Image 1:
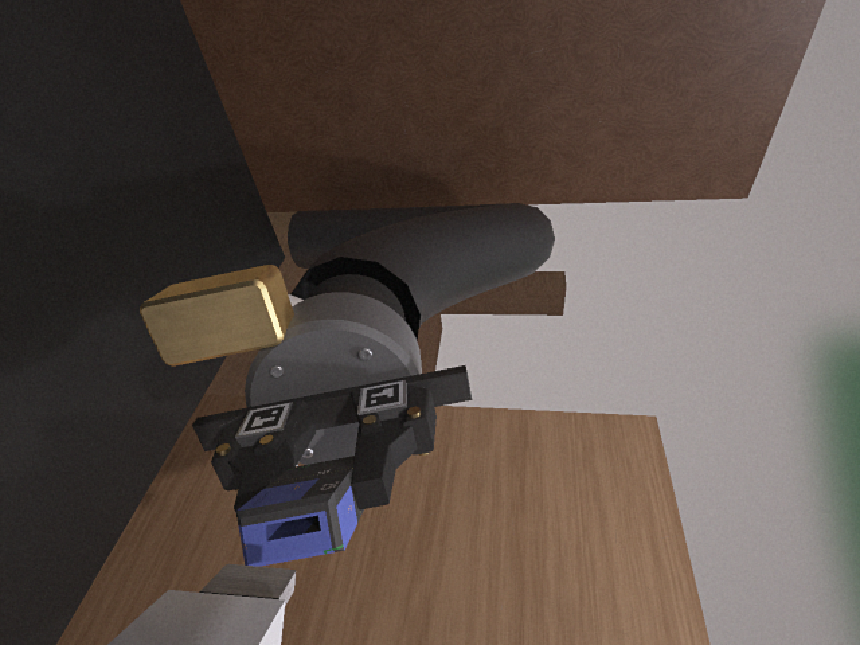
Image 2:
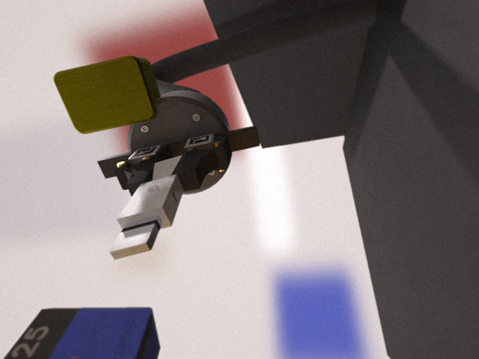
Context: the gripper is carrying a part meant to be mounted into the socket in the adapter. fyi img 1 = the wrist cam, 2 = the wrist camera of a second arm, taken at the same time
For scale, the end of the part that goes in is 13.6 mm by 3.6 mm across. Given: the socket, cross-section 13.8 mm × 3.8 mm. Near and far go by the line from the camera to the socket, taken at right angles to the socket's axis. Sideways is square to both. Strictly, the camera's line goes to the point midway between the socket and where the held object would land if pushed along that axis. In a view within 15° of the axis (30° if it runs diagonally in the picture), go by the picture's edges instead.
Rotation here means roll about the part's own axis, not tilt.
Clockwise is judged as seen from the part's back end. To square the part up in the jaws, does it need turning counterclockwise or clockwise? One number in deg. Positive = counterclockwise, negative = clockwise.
+4.5
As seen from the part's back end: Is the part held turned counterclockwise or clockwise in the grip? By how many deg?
clockwise, 4.5°
